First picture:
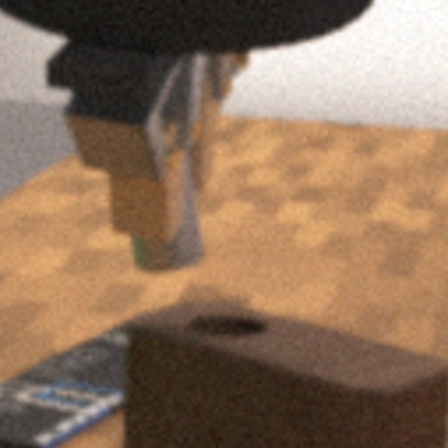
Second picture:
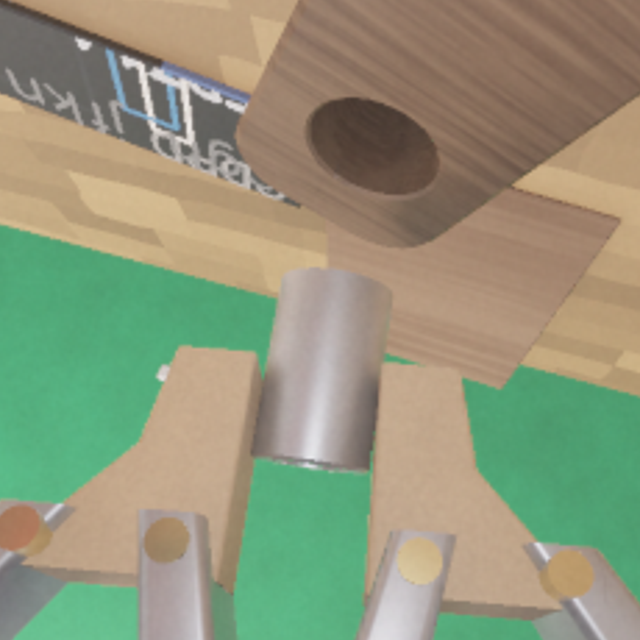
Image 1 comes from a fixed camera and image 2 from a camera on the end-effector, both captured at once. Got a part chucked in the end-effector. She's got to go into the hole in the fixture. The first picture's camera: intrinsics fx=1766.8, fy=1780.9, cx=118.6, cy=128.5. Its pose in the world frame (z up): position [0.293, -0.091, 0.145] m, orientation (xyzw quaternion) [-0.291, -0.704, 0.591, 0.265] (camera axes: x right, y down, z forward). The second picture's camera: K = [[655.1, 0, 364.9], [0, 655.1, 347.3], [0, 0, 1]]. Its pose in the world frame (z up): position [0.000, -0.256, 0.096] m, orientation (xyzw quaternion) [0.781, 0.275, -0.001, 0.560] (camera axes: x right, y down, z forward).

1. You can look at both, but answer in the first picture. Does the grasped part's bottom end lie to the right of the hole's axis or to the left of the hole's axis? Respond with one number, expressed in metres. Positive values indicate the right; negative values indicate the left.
-0.0125

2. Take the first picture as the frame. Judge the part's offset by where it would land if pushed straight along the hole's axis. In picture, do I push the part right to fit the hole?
Yes

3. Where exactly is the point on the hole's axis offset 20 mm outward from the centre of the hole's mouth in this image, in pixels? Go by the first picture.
(231, 231)

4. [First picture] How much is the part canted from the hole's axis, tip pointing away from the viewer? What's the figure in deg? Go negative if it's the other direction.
+7

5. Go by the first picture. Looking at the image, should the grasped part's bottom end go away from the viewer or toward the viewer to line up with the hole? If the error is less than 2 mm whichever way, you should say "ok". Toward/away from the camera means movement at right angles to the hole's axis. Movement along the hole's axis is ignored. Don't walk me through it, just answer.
toward

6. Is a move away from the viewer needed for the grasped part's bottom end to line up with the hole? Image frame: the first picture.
no

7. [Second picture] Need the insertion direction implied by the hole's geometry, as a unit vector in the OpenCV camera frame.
[0.31, -0.87, 0.37]

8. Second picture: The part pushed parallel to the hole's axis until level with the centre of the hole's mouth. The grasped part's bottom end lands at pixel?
(366, 213)

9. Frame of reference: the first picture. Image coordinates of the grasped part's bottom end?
(170, 259)

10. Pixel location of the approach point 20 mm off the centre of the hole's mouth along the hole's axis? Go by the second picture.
(317, 290)

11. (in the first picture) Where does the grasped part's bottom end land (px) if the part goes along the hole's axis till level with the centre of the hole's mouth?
(168, 317)

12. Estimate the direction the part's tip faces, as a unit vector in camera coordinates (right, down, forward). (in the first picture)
[0.18, 0.95, 0.27]

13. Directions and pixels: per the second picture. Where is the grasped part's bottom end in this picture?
(337, 288)

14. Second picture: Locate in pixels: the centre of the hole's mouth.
(372, 153)

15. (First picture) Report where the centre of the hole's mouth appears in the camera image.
(227, 325)

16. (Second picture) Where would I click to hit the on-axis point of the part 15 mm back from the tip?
(320, 398)
